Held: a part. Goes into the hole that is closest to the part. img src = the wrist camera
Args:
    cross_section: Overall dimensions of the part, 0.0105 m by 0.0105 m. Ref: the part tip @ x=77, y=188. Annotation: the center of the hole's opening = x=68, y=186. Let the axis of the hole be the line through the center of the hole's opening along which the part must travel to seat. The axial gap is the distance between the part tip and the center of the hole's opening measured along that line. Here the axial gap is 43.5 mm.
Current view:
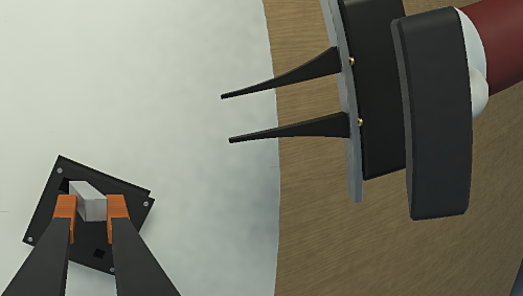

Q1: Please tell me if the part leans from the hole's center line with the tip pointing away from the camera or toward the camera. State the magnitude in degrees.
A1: 11° away
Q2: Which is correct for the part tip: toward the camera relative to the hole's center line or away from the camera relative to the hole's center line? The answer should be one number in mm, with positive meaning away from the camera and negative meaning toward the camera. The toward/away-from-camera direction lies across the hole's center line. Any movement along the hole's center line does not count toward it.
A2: -14.1
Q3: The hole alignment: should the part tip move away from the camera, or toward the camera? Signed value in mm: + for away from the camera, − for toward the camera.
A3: 14.1
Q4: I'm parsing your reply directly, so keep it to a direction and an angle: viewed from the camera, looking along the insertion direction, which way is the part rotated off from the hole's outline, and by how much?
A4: counterclockwise 23°
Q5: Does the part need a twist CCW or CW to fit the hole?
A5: It needs a 23° twist CW.
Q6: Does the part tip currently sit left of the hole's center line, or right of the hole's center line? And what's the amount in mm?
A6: 6.3 mm right
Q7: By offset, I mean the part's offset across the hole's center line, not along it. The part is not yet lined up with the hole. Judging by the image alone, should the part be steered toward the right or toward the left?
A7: Toward the left
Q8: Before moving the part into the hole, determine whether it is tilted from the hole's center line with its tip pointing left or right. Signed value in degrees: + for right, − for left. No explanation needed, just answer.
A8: -8
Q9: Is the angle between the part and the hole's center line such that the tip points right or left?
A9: Left
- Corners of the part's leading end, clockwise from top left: x=69, y=182, x=84, y=181, x=84, y=195, x=69, y=196
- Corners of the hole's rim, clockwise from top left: x=63, y=177, x=78, y=182, x=72, y=196, x=58, y=190
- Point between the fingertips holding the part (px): x=91, y=201
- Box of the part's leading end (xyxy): [69, 181, 84, 196]
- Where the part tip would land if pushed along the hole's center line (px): x=79, y=171
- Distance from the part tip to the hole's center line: 15.4 mm
